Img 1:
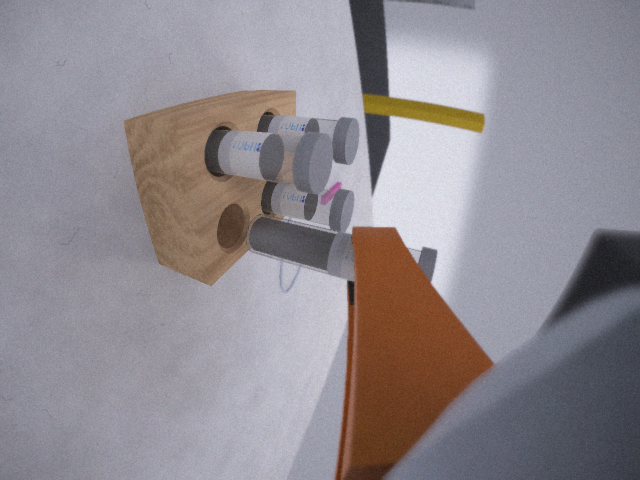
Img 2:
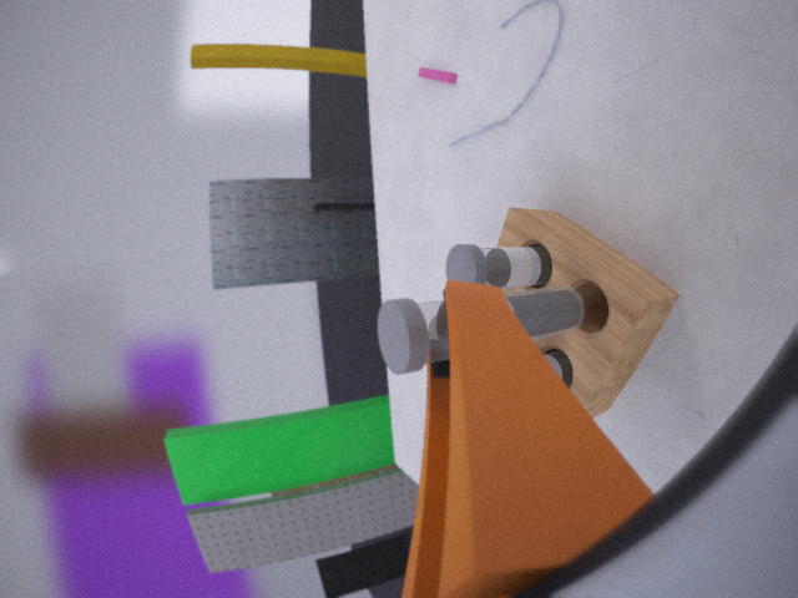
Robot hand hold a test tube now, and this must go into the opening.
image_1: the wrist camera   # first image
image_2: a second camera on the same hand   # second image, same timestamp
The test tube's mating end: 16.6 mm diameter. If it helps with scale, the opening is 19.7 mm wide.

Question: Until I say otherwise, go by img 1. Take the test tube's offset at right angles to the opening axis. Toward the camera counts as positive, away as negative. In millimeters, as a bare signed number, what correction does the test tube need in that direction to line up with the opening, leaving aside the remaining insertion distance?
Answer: 1

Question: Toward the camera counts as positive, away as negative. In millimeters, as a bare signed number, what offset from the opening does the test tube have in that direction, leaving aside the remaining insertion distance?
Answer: -1
